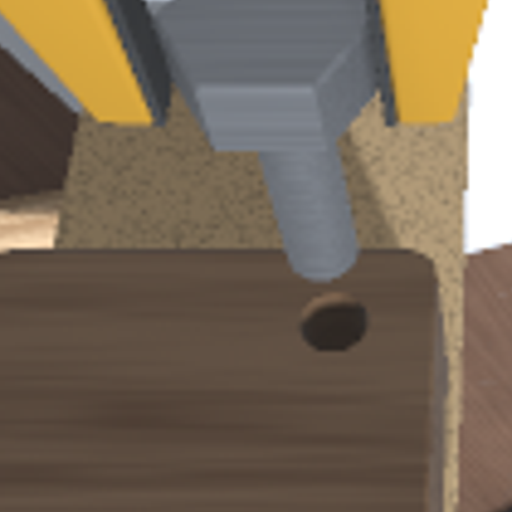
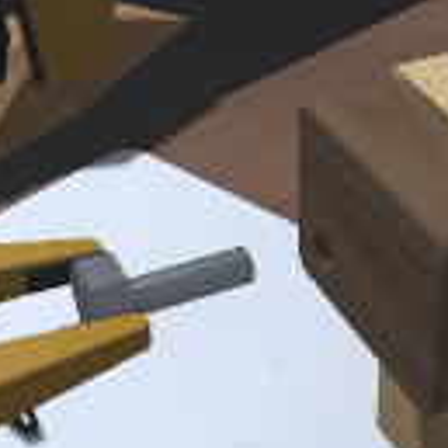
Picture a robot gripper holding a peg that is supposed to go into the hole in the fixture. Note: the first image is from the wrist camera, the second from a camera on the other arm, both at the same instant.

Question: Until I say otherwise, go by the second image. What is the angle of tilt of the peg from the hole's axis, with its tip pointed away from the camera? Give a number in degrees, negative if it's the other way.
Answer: -1
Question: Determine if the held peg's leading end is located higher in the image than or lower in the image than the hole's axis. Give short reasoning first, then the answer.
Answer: Tip at [247, 264], hole at [323, 251]
Gap along the axis ≈ 17.4 mm
Pushed straight in, it lands at [320, 243]
Its miss has a component of 8.0 px toward the top of the picture
Scale that way ≈ 4.62 px/mm
Offset = 8.0 / 4.62 = 1.7 mm
Answer: higher
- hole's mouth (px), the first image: [333, 322]
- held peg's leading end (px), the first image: [322, 251]
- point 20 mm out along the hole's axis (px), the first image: [309, 229]
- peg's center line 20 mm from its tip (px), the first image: [294, 134]
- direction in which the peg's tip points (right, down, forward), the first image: [0.00, 0.48, 0.88]
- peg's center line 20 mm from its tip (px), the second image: [159, 290]
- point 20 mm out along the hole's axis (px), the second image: [238, 275]
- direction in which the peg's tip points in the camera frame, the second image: [0.91, -0.30, 0.30]
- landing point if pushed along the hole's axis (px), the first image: [343, 330]
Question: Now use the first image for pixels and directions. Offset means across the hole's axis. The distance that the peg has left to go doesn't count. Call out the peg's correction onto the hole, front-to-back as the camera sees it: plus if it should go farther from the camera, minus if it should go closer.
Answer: +1.5 mm
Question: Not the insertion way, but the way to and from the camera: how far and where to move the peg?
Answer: 1.5 mm farther from the camera
